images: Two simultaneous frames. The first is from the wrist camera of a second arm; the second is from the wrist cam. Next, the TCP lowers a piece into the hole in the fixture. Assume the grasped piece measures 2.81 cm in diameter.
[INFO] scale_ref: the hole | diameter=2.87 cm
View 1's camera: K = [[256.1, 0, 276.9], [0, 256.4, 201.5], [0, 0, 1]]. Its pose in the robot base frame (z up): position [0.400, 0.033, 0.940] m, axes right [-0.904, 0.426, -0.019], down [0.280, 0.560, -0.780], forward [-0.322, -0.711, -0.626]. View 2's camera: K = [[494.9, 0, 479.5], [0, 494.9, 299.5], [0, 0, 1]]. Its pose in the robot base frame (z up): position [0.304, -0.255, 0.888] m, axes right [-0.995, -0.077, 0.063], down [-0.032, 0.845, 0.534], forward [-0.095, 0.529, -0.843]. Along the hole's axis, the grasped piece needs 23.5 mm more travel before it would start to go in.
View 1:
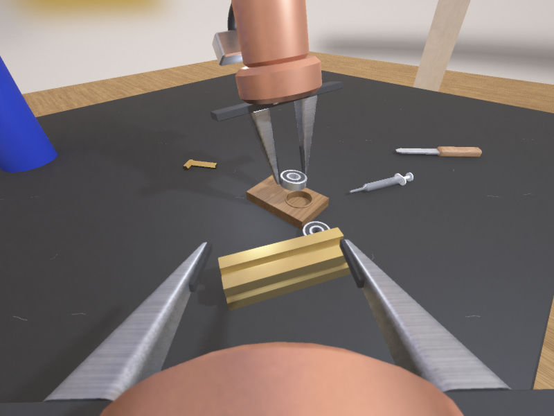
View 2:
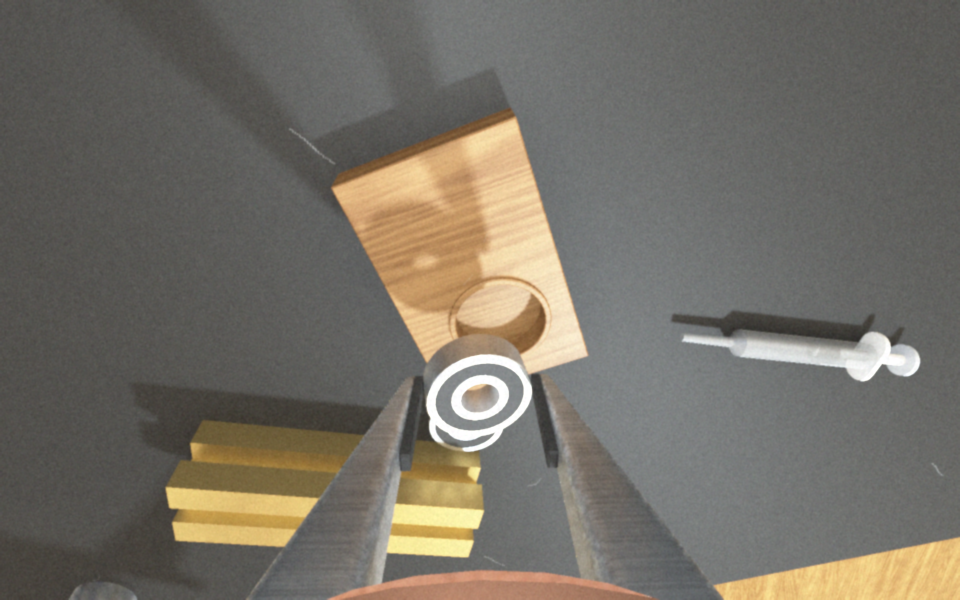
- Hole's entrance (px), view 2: (500, 324)

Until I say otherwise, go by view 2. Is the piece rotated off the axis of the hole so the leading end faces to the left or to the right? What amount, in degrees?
Left, 7.3°

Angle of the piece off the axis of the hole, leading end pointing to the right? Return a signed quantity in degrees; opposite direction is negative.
-7.3
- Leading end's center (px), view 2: (473, 375)
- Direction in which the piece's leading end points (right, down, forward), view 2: [-0.19, -0.53, 0.83]
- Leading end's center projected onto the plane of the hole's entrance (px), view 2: (470, 326)
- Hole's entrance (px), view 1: (299, 198)
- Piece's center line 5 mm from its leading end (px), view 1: (293, 179)
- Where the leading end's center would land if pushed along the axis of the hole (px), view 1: (292, 201)
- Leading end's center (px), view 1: (292, 183)
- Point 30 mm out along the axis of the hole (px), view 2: (511, 388)
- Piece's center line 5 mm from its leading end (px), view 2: (477, 387)
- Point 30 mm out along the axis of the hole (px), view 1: (300, 175)
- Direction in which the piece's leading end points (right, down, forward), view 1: [-0.09, 0.81, 0.57]

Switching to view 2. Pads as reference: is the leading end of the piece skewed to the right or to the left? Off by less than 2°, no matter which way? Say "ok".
Left
